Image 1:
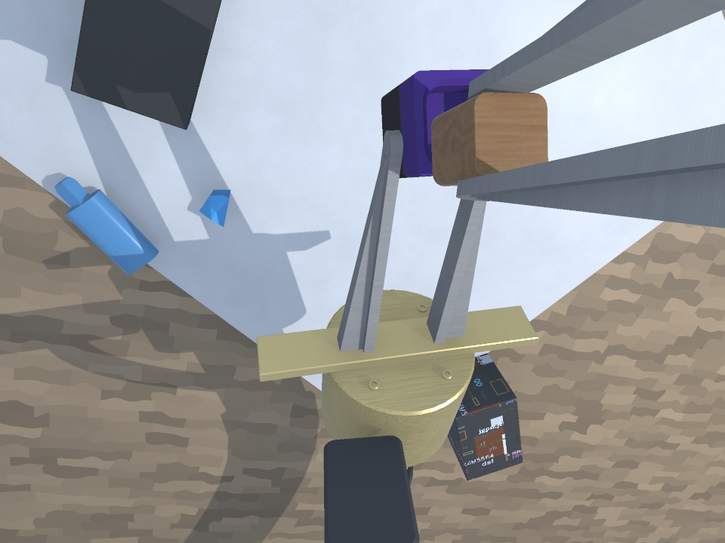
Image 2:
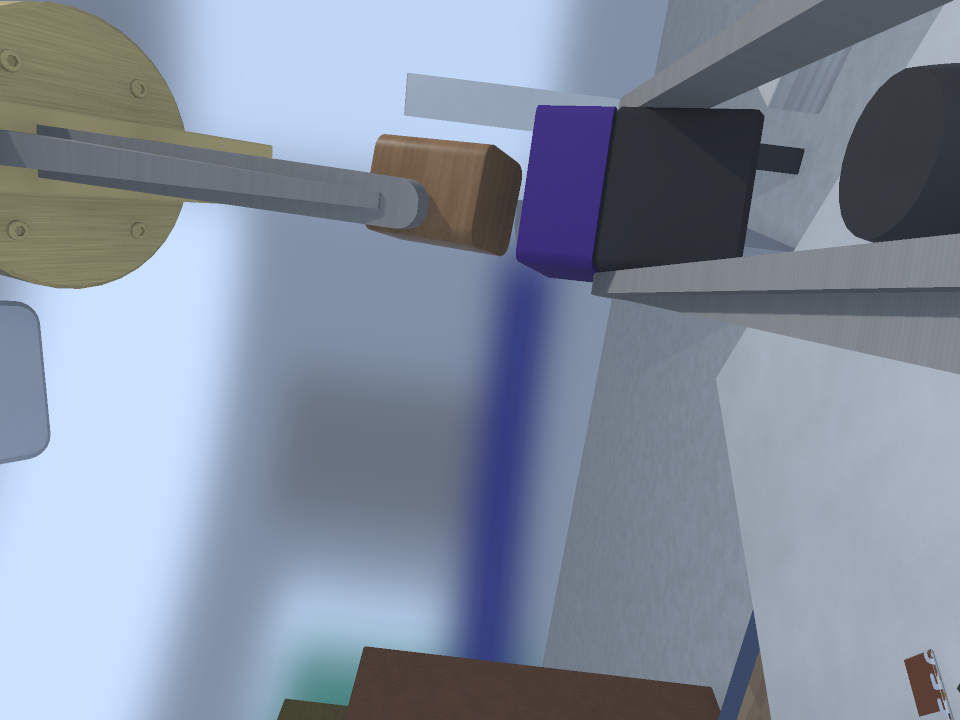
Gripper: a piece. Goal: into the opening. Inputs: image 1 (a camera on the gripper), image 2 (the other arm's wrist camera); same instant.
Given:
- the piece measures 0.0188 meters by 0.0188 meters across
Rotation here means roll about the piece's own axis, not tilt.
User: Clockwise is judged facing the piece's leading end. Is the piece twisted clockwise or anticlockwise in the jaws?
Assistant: clockwise
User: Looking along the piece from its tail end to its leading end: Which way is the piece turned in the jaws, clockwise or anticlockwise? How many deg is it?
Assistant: 9° anticlockwise
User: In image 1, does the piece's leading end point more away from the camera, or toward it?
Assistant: away
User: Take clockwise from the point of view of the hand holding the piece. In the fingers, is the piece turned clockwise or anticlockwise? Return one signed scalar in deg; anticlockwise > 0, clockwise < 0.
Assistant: 9
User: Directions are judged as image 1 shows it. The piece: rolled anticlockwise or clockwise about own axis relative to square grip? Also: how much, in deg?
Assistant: 9° anticlockwise
